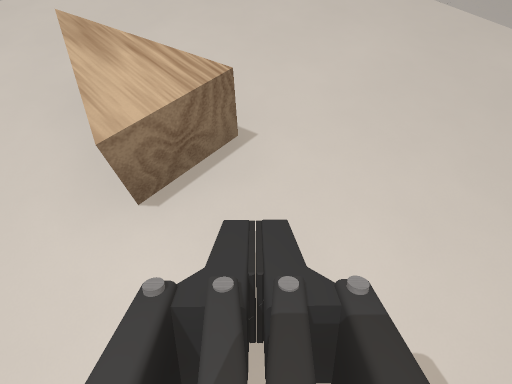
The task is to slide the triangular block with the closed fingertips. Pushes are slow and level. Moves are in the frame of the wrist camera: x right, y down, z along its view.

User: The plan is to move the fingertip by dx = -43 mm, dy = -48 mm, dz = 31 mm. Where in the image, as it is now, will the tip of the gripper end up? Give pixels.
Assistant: [165, 134]

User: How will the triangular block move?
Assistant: It slides along with almost no turn.
